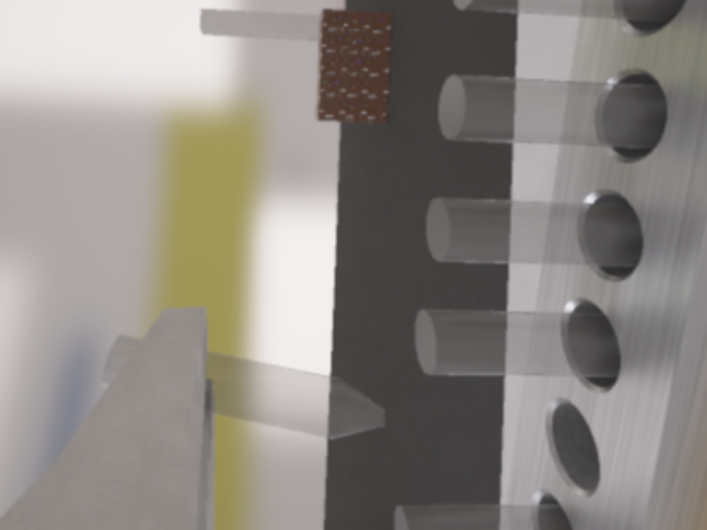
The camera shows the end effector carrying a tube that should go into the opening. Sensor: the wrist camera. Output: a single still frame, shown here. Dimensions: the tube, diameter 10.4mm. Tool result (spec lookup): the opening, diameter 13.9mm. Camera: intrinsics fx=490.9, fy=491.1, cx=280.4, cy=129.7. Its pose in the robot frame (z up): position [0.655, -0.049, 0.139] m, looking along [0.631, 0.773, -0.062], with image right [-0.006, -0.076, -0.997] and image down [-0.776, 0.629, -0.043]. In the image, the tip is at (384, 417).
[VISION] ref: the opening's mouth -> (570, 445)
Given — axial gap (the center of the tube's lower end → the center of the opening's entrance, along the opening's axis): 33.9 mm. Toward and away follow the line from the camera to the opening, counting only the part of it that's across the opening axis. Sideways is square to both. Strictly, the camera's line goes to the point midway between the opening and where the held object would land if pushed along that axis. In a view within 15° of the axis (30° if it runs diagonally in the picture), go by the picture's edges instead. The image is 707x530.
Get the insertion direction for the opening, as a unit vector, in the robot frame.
[0.00, 0.00, -1.00]
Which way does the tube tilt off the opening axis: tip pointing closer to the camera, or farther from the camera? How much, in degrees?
closer, 4°
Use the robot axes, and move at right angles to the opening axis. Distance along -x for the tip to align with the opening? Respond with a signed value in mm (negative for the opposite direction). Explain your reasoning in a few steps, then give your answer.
Move down in the image ≈ 4.3 mm, along [-0.99, 0.13, 0.00]
Move farther from the camera ≈ -3.1 mm, along [0.13, 0.99, 0.00]
x: 4.3 × -0.99 + -3.1 × 0.13 = -4.7 mm
Answer: 4.7
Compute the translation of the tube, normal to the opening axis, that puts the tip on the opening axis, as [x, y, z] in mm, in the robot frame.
[-4.6, -2.5, 0.0]
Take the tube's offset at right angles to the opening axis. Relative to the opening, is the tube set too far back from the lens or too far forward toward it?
Too far back from the lens, 3.1 mm.
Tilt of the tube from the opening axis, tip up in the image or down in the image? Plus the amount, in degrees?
down, 10°
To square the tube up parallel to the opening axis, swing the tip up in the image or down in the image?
up
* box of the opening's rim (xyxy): [548, 402, 597, 491]
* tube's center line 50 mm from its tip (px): (133, 365)
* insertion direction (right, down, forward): [1.00, 0.04, 0.06]
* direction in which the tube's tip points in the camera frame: [0.98, 0.16, -0.09]
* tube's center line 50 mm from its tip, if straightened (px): (117, 415)
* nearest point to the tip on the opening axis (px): (390, 444)
